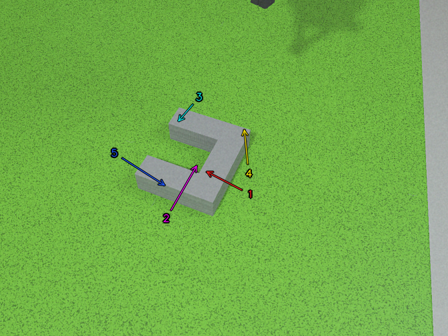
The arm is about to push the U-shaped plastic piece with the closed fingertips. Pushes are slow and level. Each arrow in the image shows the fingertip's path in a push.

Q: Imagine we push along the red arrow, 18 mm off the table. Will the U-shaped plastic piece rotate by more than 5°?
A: Yes
